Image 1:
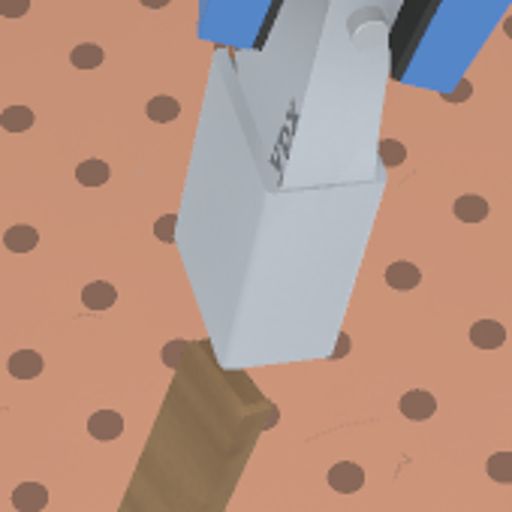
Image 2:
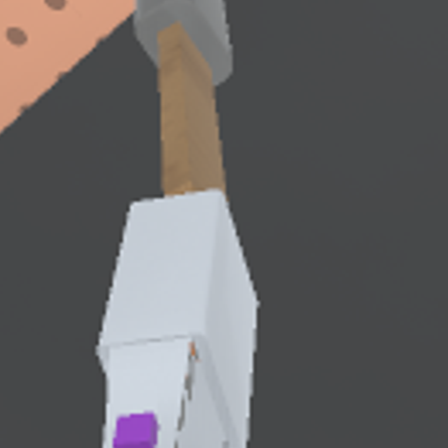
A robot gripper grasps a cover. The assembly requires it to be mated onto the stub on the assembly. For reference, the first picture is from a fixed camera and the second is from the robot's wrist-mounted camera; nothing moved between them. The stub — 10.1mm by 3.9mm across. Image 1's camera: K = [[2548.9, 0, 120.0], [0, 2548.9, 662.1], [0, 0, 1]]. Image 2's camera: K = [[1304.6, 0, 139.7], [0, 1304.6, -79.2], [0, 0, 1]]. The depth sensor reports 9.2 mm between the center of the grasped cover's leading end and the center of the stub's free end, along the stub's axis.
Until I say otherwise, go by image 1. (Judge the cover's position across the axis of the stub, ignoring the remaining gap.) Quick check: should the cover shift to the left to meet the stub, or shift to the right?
It should shift to the right.
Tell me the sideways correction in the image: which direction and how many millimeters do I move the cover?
Right, 1.2 mm
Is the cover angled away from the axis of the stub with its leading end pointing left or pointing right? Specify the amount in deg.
6° right
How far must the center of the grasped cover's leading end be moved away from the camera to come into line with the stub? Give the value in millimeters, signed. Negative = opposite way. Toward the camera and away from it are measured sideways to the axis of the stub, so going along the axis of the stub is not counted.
-1.0
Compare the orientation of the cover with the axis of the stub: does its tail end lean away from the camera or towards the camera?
towards
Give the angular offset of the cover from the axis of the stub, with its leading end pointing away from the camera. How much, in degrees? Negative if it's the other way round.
7
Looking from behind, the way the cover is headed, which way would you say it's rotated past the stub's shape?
Clockwise.
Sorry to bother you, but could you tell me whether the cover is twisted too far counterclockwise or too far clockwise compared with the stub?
Clockwise
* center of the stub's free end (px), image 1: (231, 371)
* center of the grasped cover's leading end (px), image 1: (251, 294)
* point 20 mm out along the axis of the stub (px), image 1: (296, 223)
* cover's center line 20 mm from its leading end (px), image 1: (290, 147)
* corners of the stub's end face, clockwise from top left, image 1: (190, 340), (219, 331), (272, 402), (243, 410)
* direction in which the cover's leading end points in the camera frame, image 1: [-0.13, 0.53, 0.83]
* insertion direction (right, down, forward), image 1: [-0.26, 0.59, 0.76]
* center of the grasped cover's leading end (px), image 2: (194, 254)
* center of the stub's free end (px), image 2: (198, 221)
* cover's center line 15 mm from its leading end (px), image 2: (181, 343)
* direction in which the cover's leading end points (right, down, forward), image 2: [0.13, -0.41, 0.90]
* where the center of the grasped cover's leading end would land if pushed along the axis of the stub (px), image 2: (191, 212)
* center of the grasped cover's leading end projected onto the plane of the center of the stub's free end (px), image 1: (223, 360)
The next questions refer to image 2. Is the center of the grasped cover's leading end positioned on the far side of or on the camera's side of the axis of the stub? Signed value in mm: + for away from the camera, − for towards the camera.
-1.3
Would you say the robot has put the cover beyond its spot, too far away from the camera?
No
